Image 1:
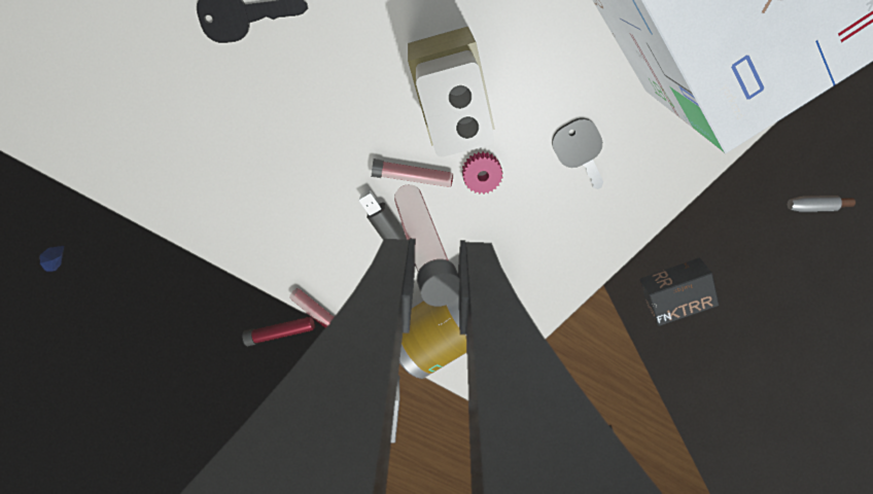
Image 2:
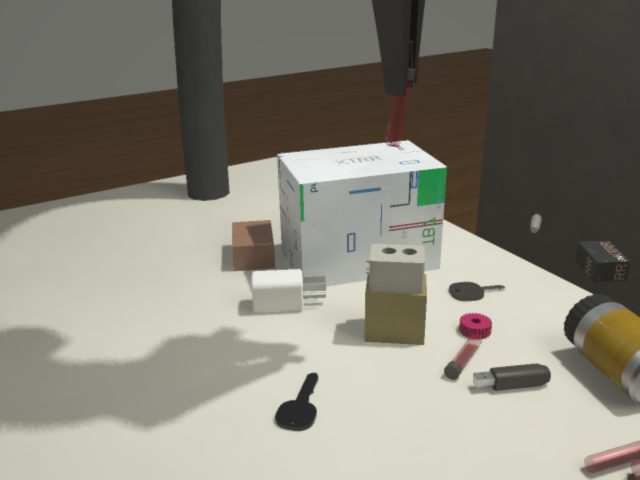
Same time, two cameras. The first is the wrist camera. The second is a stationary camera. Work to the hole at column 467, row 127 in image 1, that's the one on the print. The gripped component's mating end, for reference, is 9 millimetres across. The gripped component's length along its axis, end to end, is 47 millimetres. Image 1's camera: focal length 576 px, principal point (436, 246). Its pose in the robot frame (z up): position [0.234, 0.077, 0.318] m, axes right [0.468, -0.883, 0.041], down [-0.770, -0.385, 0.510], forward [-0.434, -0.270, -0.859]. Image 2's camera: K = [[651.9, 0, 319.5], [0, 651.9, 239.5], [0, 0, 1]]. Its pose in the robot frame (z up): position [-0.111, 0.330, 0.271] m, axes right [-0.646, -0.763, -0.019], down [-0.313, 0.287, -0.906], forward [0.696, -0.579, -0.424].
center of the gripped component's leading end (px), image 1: (407, 195)
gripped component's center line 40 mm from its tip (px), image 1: (435, 272)
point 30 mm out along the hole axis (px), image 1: (474, 151)
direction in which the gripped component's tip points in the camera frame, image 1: [-0.22, -0.58, 0.78]
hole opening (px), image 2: (409, 251)
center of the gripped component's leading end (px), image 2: (392, 145)
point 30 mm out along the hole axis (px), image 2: (411, 212)
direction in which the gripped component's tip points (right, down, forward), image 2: [-0.14, 0.95, 0.29]
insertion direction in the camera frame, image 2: [0.02, 0.91, 0.42]
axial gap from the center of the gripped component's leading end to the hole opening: 85.2 mm
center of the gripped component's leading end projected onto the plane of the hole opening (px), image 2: (389, 266)
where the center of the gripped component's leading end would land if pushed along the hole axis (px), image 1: (407, 112)
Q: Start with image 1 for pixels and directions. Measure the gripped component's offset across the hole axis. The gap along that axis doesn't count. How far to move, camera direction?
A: 10.7 mm away from the camera.
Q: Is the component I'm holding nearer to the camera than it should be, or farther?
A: It's nearer than it should be.
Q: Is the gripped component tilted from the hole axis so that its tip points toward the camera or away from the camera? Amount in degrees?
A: toward, 7 deg
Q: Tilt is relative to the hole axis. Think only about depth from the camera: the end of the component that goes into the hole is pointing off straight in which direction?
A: Toward the camera
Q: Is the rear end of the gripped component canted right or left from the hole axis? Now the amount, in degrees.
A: right, 10 deg
